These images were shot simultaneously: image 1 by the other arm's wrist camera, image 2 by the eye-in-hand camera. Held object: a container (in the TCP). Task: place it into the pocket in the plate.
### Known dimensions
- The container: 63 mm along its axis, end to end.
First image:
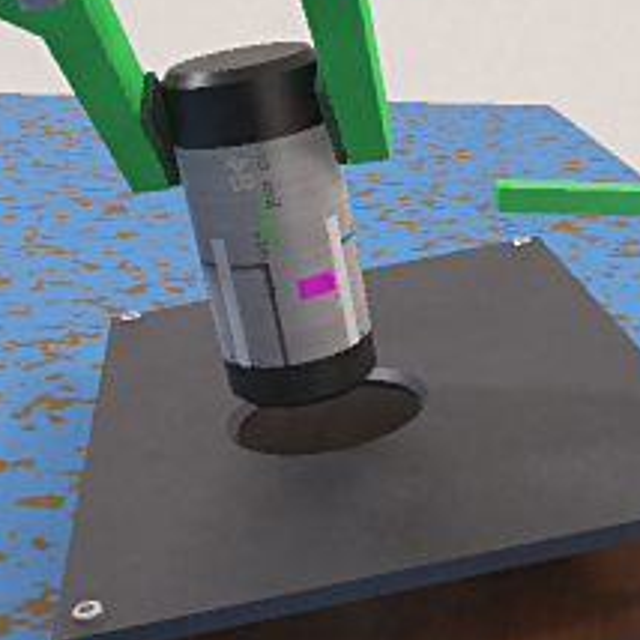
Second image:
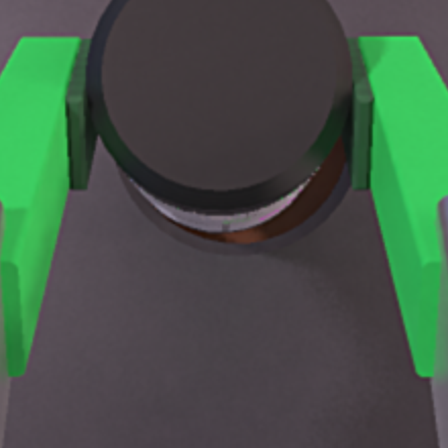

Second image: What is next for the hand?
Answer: Move the container 2.8 mm toward the top of the picture. Then slide it straight in.

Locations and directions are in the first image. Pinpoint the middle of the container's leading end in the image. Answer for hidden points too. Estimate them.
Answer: [305, 381]

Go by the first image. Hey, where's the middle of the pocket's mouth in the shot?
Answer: [327, 408]

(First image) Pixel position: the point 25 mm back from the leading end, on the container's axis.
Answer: [280, 260]

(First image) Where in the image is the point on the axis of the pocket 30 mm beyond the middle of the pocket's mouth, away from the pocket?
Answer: [299, 266]

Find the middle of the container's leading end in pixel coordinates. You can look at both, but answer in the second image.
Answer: [220, 139]

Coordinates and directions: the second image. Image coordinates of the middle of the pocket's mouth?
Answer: [237, 127]

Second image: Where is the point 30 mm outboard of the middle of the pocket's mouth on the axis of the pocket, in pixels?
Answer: [239, 101]

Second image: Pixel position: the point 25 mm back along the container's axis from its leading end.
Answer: [220, 118]

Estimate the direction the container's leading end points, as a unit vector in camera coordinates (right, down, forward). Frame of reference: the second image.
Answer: [0.02, 0.21, 0.98]

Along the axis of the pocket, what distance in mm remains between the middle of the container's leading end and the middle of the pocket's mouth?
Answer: 7.6 mm

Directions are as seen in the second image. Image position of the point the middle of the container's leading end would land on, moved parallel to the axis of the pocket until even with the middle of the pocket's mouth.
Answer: [220, 144]

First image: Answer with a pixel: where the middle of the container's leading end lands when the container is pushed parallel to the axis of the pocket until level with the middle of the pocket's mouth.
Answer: [312, 415]
